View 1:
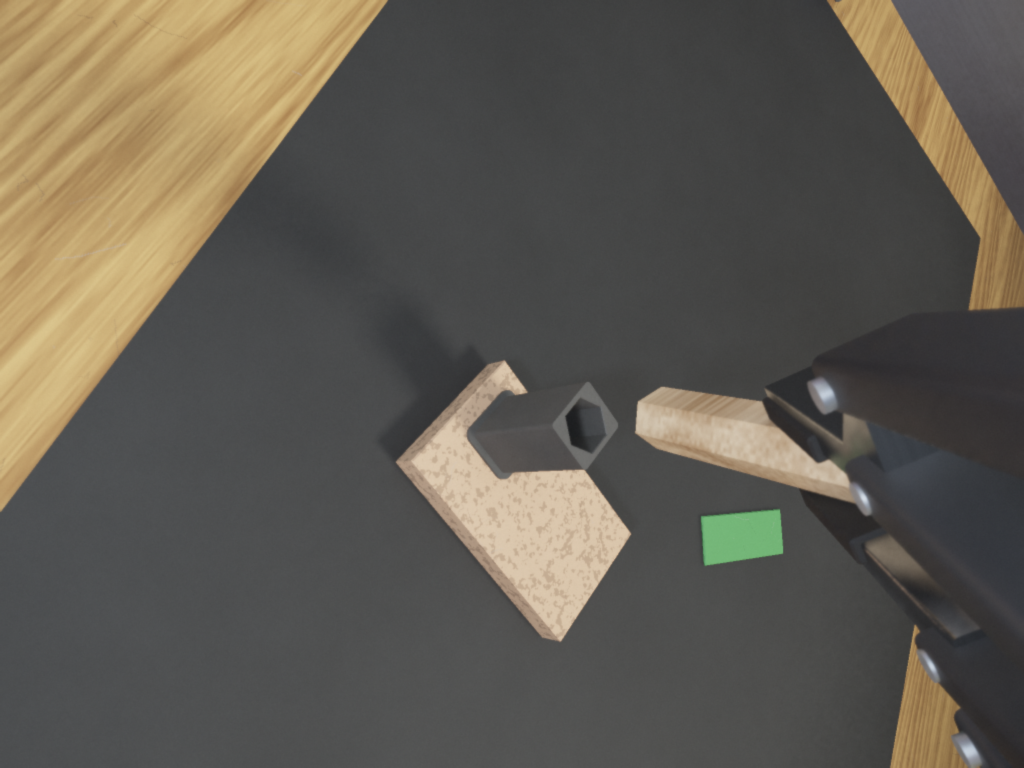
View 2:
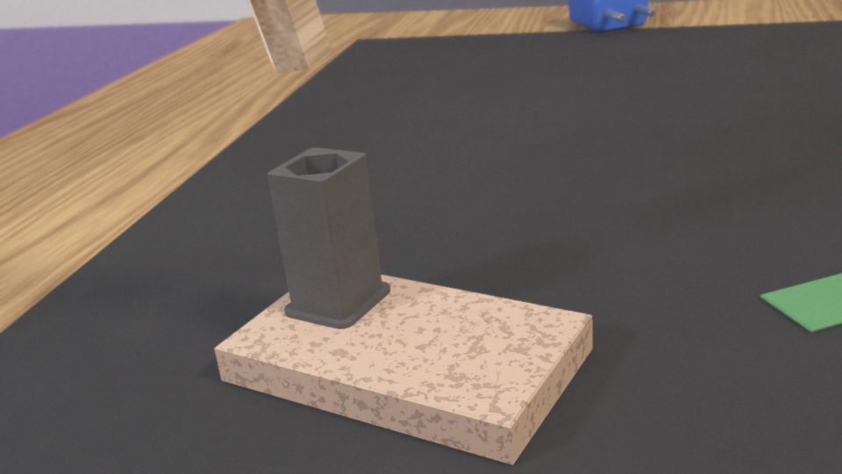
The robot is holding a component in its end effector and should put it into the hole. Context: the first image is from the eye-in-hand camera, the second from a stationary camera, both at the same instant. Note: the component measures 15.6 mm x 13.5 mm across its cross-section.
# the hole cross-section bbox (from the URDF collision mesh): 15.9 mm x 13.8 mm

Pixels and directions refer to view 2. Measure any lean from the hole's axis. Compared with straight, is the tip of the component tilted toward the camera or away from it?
The tip is tilted 14° away from the camera.
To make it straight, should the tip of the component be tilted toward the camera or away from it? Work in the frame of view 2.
The tip should be tilted 14° toward the camera.
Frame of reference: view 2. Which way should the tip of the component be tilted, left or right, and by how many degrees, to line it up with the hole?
Left, 10 degrees
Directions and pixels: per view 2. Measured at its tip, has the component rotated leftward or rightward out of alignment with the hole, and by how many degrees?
Rightward, 10°
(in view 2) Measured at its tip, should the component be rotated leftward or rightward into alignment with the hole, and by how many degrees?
Leftward, 10°
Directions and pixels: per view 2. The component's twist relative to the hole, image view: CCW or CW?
CW
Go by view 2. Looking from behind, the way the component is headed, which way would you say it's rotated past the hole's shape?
Clockwise.
